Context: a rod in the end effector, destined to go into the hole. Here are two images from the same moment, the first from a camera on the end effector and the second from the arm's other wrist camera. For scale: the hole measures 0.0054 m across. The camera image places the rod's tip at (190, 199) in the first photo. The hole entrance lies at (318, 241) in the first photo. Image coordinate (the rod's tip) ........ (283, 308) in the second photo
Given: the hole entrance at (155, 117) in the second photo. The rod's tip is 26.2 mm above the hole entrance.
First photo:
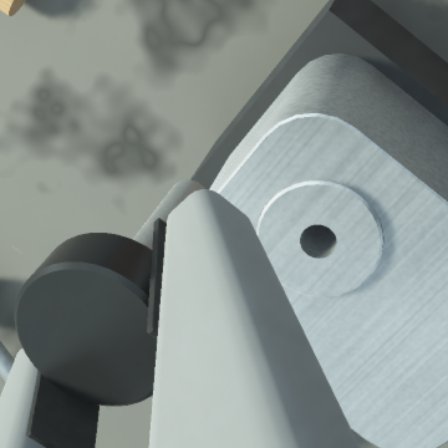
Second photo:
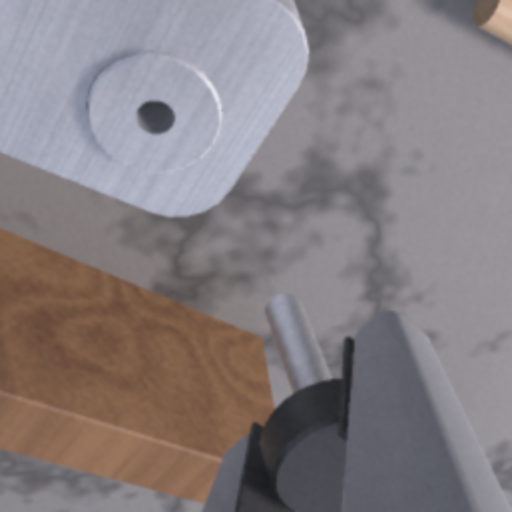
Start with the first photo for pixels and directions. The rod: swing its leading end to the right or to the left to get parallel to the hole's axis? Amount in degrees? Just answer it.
Left, 3 deg

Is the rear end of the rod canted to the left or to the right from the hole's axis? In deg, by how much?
Left, 3 deg

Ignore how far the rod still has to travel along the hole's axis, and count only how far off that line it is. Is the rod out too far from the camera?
No

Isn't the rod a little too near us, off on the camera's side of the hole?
Yes

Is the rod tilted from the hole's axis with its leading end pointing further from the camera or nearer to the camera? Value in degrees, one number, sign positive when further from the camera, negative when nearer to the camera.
-7

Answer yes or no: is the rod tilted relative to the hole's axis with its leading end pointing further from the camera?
No

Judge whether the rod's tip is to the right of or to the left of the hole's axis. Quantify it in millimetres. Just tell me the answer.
Left, 17.7 mm

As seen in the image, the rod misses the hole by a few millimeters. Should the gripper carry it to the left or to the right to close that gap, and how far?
To the right, 17.7 mm
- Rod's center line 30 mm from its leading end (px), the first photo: (92, 335)
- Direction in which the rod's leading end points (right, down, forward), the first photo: [0.31, -0.47, 0.82]
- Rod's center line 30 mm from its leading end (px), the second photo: (342, 466)
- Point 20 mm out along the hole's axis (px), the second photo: (162, 201)
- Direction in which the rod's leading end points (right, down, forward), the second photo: [-0.29, -0.63, 0.72]
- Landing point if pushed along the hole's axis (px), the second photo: (259, 195)
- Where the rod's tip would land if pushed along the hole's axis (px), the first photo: (231, 134)

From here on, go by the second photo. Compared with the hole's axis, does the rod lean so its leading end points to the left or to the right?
Left

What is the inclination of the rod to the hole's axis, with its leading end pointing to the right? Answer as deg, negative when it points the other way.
-5
